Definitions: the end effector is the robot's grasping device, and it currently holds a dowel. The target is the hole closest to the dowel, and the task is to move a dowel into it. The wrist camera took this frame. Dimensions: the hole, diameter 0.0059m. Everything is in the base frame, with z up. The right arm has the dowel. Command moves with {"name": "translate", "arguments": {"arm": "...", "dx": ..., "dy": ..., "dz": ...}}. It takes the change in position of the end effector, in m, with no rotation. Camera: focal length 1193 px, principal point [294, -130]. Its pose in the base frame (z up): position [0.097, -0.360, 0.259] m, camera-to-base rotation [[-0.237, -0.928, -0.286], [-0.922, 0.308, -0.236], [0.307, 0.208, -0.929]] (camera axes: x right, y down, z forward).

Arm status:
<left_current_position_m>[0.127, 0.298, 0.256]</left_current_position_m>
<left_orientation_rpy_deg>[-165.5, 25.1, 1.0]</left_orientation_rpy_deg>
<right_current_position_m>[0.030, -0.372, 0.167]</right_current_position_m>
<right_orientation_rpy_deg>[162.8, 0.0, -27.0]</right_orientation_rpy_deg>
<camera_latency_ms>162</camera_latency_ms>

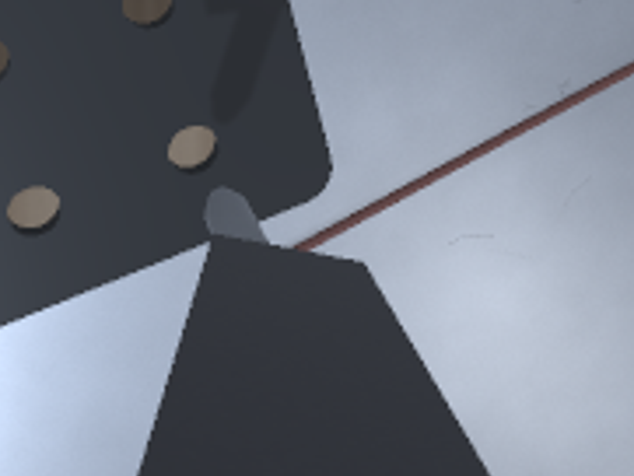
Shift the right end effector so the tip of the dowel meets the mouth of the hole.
{"name": "translate", "arguments": {"arm": "right", "dx": 0.002, "dy": 0.000, "dz": -0.009}}
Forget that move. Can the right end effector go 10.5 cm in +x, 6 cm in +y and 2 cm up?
{"name": "translate", "arguments": {"arm": "right", "dx": 0.105, "dy": 0.060, "dz": 0.020}}
